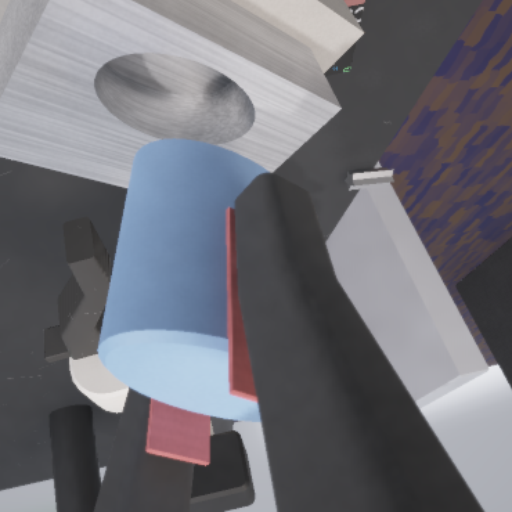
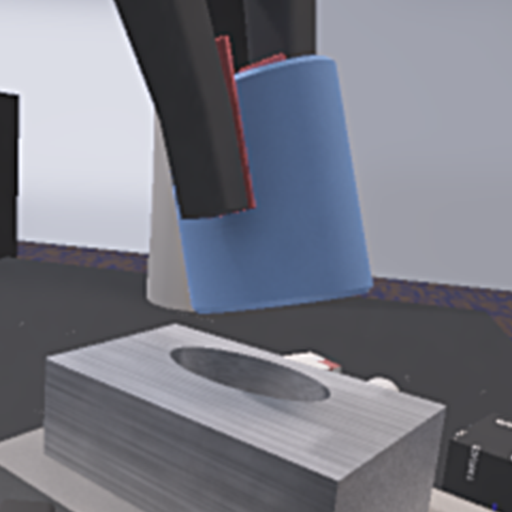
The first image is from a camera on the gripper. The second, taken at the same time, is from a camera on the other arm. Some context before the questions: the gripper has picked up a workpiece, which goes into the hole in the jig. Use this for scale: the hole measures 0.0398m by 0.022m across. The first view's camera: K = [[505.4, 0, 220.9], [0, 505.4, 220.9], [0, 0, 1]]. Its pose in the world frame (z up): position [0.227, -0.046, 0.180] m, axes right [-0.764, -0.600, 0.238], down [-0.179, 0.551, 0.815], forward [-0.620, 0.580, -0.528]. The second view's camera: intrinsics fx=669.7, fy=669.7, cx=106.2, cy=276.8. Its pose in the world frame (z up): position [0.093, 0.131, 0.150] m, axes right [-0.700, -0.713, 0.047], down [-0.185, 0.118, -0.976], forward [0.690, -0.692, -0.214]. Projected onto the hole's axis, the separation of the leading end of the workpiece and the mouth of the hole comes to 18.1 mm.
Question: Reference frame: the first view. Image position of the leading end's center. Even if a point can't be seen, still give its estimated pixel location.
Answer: (220, 188)

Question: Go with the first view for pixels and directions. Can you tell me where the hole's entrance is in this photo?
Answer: (181, 104)

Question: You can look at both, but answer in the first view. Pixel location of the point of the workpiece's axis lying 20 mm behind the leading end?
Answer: (220, 261)

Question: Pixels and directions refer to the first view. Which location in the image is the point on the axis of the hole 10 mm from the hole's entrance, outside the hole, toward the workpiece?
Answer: (191, 138)

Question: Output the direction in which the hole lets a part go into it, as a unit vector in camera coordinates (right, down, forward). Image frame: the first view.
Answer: [-0.24, -0.82, 0.53]

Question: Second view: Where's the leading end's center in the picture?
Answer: (276, 303)

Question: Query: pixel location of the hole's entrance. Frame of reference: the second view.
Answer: (244, 371)

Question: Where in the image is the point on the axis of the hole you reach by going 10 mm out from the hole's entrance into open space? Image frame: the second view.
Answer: (248, 328)

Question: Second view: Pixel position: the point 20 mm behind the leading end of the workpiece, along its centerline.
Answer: (260, 206)

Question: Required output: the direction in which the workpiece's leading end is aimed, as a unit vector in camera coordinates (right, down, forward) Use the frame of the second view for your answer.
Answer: [0.16, 0.99, -0.02]

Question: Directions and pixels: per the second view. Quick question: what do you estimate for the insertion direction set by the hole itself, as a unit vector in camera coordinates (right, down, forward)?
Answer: [-0.05, 0.98, 0.21]

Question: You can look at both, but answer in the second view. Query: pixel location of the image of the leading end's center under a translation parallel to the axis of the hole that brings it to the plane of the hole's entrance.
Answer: (267, 386)

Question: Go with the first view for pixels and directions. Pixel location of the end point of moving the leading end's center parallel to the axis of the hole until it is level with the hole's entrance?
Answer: (201, 127)

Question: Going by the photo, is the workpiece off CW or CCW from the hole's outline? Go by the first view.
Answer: It's off 4° CCW.

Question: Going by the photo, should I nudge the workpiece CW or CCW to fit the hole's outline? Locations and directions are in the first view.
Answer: Nudge it 4° CW.

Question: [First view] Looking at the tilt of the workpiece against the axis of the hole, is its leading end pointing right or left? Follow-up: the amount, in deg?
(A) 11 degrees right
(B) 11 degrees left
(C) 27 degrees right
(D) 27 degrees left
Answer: A

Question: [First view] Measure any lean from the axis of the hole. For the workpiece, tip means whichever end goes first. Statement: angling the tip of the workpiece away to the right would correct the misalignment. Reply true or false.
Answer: false

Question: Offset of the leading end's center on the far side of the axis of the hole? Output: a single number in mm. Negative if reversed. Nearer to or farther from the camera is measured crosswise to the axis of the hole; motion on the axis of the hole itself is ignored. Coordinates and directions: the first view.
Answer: 9

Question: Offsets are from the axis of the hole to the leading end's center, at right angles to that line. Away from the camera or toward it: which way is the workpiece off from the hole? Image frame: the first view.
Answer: away

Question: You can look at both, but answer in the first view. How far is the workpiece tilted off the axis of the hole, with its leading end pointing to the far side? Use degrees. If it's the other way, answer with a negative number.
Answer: 14

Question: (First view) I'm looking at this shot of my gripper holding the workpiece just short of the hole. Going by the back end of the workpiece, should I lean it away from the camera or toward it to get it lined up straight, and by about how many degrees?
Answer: Away from the camera, 14°
